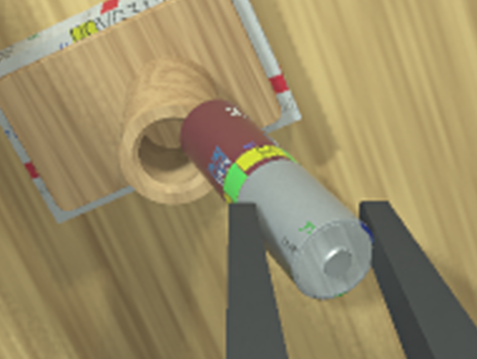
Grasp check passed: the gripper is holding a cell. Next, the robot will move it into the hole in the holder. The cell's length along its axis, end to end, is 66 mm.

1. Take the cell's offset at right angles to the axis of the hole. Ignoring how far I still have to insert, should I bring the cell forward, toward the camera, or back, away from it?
I should bring it back.
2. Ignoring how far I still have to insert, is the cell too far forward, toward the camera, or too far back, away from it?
It's too far forward.
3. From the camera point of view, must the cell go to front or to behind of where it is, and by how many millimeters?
To behind, 9.5 mm
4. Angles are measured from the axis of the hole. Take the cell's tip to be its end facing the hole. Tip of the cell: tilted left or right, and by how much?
Left by 19°
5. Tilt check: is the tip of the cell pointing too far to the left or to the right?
left
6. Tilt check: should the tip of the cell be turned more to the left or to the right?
right
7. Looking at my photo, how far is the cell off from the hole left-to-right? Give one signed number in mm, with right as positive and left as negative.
+10.7 mm
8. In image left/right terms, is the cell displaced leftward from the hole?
No
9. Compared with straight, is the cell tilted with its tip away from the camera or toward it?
It's tilted with its tip toward the camera.
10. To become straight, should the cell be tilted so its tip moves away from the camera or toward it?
It should be tilted so its tip moves away from the camera.
